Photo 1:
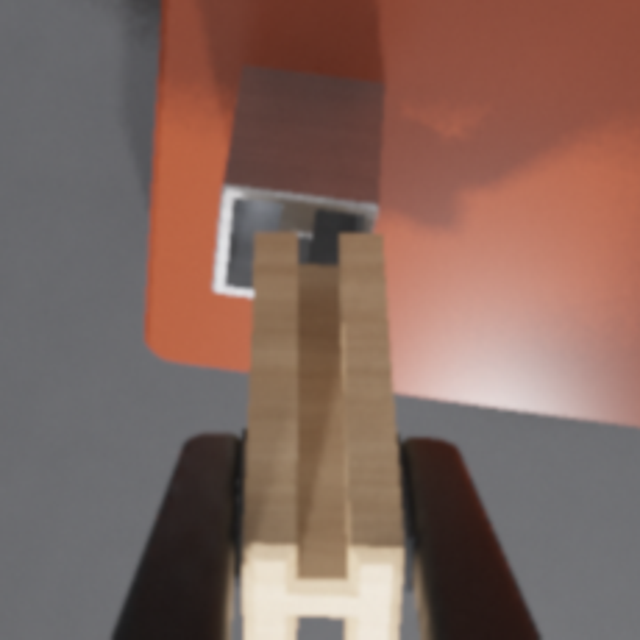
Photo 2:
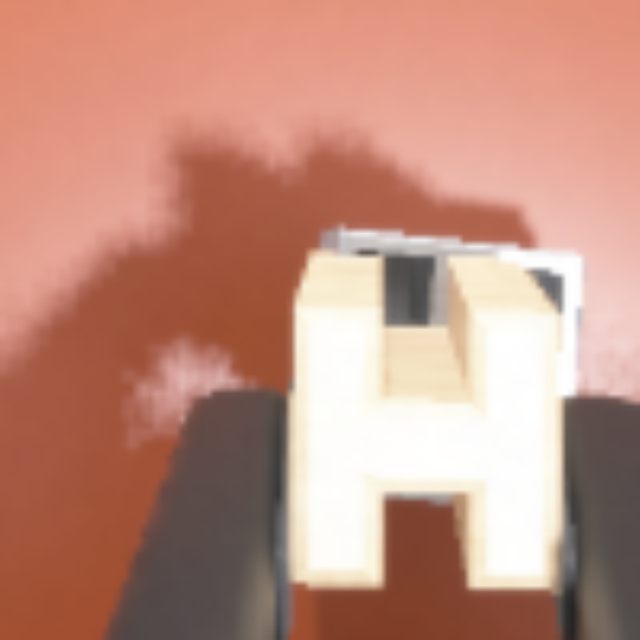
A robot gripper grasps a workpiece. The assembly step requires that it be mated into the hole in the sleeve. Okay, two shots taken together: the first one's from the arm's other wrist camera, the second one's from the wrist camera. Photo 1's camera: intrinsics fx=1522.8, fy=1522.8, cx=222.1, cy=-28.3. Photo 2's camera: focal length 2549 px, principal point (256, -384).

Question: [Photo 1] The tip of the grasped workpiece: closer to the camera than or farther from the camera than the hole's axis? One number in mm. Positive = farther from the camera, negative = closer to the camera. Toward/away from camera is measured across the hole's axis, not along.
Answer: 0.6

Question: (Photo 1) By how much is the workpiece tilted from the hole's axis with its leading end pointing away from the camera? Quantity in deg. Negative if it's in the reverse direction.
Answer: 4

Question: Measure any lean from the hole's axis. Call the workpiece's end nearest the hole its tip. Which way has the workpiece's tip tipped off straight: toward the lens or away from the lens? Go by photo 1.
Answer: Away from the lens, by 4°.

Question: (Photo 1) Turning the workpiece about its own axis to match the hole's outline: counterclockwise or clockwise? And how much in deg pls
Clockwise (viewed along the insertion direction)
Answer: clockwise, 5 deg

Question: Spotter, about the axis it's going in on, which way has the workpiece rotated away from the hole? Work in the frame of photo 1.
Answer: Counterclockwise

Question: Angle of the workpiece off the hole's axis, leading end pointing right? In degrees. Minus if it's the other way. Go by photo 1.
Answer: -4

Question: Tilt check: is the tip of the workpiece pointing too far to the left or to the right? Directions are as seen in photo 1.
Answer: left

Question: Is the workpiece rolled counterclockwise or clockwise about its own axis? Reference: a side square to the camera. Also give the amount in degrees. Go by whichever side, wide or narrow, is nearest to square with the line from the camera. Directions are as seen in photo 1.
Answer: clockwise, 1 deg
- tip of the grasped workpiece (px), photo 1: (317, 274)
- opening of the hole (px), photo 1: (292, 252)
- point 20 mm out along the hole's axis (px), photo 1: (277, 391)
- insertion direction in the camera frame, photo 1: [0.12, -0.59, 0.80]
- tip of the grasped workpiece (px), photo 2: (412, 360)
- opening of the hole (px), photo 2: (452, 370)
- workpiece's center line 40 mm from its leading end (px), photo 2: (424, 441)
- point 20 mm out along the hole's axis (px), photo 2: (487, 384)
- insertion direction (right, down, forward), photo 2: [-0.03, 0.24, 0.97]
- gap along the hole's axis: 2.5 mm
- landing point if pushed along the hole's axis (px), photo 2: (409, 358)
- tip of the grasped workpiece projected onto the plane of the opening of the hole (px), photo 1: (319, 258)
